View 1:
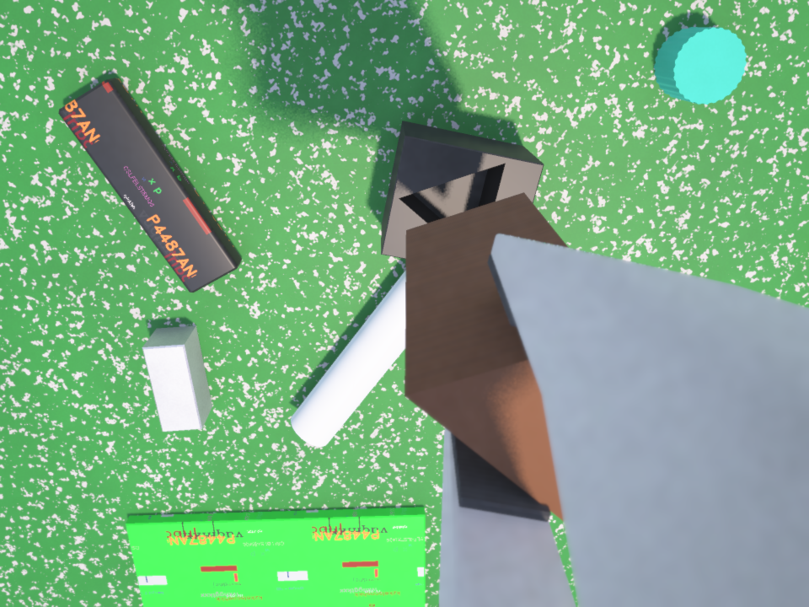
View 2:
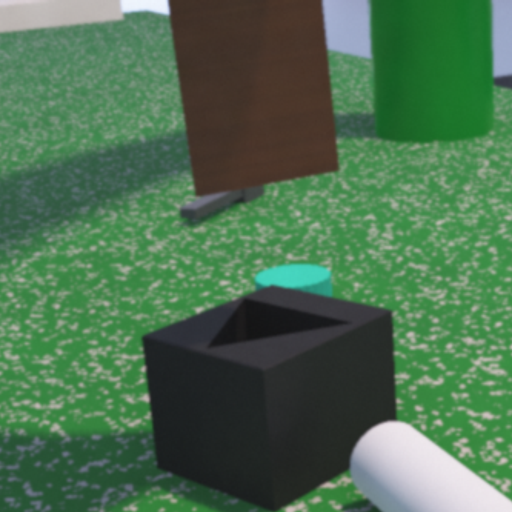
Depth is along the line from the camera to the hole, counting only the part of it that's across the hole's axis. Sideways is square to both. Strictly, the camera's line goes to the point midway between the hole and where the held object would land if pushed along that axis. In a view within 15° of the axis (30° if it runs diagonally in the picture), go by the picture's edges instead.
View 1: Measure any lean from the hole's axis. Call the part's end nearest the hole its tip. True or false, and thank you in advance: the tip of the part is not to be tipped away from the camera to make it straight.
True

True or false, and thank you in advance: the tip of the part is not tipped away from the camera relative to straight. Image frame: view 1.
False

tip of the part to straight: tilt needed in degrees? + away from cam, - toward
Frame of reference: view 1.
-2°
